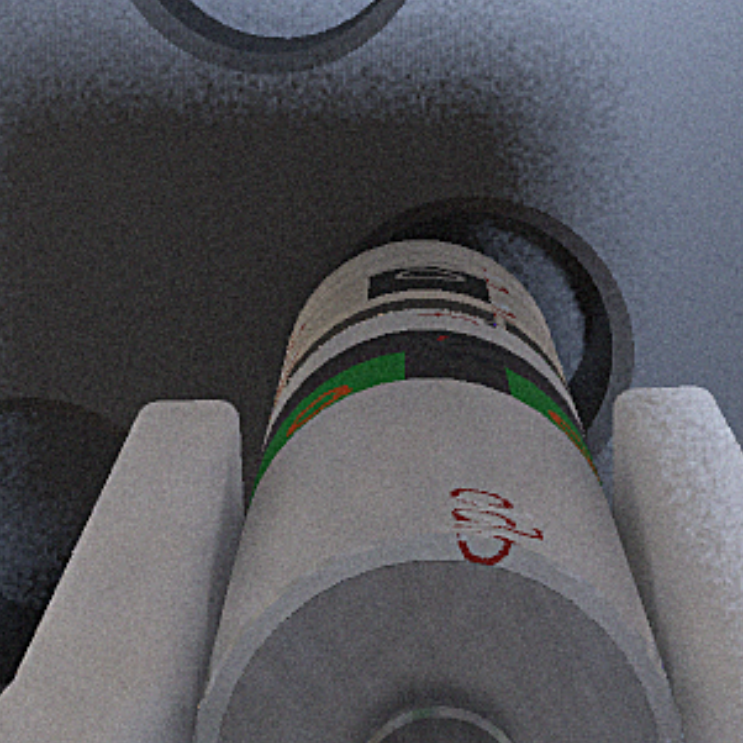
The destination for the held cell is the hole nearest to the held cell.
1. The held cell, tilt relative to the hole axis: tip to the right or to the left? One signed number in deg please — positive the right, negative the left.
0.0
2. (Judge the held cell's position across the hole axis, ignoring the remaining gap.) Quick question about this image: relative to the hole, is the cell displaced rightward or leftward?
It's displaced leftward.
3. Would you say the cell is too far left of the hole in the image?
Yes
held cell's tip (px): x=420, y=372
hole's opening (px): x=472, y=356
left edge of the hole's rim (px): x=329, y=357
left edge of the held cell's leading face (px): x=285, y=373
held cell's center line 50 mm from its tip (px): x=431, y=607
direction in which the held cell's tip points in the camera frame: [-0.01, -0.06, 1.00]
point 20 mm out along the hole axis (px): x=482, y=424
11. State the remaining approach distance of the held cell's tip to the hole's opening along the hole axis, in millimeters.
Can't tell exactly from nearly end-on: probably 0 to 14 mm. A side view would help.
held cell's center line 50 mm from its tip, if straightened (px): x=431, y=610
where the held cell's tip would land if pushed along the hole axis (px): x=420, y=352
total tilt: 0.2°
